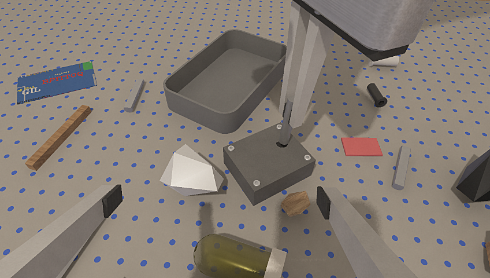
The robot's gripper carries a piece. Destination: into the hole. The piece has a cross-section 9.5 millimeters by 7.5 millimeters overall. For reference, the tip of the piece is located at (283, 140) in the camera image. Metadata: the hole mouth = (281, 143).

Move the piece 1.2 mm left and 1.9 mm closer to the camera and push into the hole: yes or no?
No. Tilt the piece's back end 2° left and 2° closer to the camera, pivoting on its tip. Twist it 4° counterclockwise, as seen from its back end. Then make that move, and push it straight in.
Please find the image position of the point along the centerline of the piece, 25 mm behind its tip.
(288, 121)
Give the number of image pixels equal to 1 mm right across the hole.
1.1
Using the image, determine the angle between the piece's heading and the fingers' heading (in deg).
0
